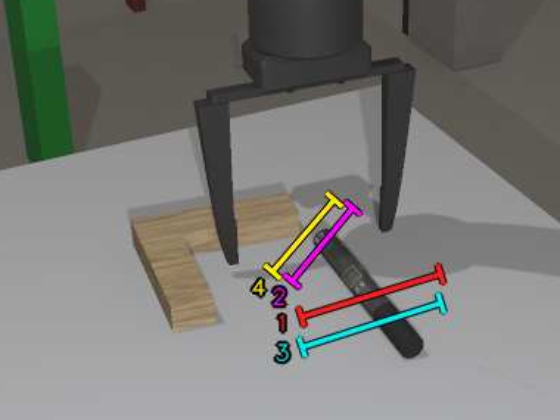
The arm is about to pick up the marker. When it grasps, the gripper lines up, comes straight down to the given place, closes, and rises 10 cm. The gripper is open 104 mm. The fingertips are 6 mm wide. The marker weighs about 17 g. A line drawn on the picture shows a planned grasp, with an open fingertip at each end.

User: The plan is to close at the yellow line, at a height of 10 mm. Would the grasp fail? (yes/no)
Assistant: yes
